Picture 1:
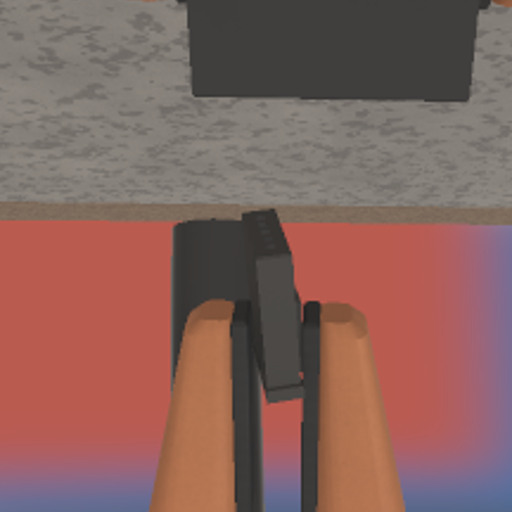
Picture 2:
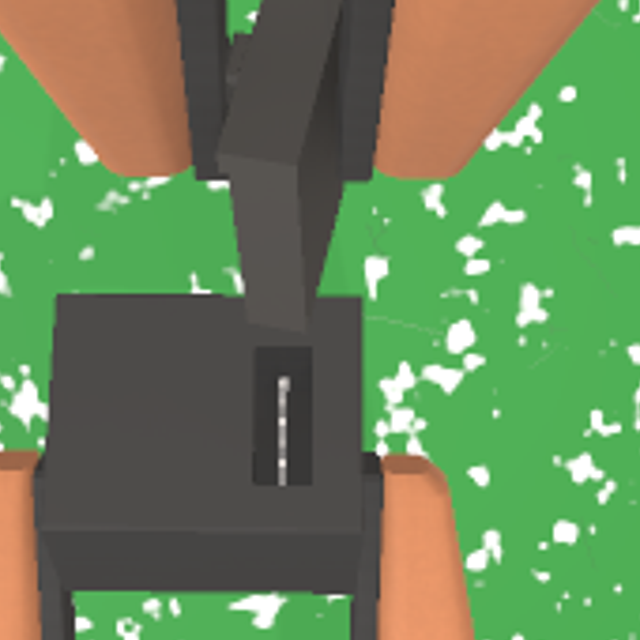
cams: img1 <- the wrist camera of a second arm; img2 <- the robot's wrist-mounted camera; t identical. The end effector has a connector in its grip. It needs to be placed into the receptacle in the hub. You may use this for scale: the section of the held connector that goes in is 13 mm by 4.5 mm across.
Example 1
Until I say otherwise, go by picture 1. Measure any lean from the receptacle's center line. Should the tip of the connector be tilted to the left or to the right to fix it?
The tip should be tilted to the right.

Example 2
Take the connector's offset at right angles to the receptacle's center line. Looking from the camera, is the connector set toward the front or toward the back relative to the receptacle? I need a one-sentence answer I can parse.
It is set toward the back.

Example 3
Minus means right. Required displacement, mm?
-1 mm

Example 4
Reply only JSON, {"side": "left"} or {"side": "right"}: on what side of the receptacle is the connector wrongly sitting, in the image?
{"side": "left"}
